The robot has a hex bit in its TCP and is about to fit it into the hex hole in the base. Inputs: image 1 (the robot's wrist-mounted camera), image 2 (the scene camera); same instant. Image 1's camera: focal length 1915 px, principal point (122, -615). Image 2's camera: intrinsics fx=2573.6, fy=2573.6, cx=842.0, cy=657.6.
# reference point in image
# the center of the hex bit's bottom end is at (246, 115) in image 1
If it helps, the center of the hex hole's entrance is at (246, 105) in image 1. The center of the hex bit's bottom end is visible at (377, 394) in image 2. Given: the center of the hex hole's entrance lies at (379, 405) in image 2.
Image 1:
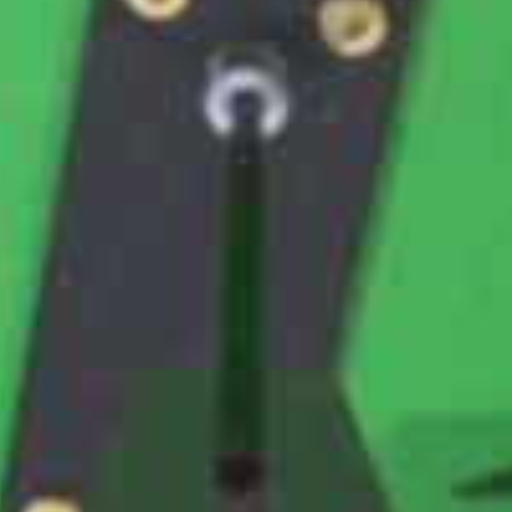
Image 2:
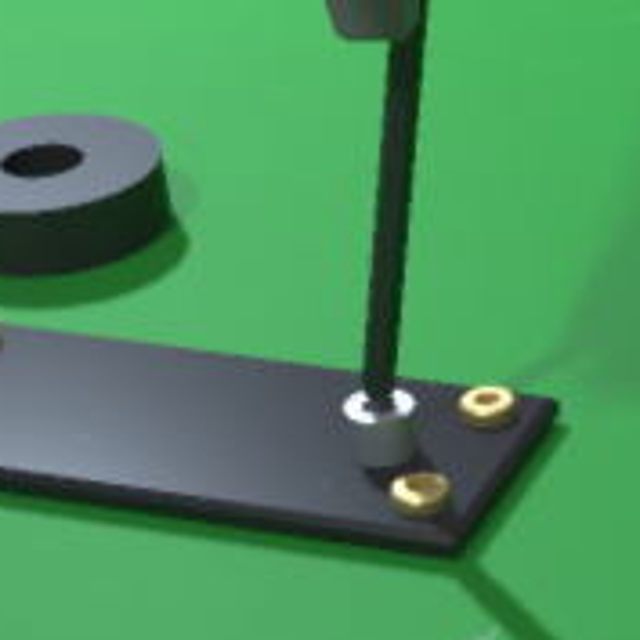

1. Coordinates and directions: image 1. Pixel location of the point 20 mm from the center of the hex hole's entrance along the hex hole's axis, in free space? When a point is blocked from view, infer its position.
(244, 266)
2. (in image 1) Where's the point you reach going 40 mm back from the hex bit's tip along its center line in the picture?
(240, 391)
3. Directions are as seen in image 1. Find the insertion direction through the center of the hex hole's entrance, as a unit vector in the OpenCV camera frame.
[0.07, -0.25, 0.97]
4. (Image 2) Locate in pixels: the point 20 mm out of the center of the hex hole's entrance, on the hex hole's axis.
(355, 217)
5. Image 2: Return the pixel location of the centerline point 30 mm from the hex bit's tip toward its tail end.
(401, 110)
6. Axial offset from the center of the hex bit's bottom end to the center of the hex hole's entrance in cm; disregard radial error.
0.13 cm
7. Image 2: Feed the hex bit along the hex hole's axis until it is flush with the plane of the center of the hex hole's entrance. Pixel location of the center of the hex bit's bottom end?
(378, 405)
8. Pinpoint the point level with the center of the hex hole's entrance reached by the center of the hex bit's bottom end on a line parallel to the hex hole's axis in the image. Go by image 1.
(246, 105)
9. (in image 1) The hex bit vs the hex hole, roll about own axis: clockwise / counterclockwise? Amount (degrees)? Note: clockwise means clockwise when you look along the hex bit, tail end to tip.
Hard to tell from this view: somewhere between 1.0 degrees counterclockwise and 33.0 degrees counterclockwise. A closer look or another angle would help.
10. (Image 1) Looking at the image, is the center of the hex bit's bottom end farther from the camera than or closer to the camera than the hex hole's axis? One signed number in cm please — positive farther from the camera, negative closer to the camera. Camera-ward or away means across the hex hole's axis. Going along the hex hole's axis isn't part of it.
0.00
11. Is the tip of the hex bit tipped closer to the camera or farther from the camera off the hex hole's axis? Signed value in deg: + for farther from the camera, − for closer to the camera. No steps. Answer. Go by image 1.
10.5
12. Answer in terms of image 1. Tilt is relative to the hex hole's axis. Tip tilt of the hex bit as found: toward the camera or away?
As found, the tip is tilted 10.5° away from the camera.
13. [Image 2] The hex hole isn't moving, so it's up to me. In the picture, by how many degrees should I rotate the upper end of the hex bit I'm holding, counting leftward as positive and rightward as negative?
10.1°
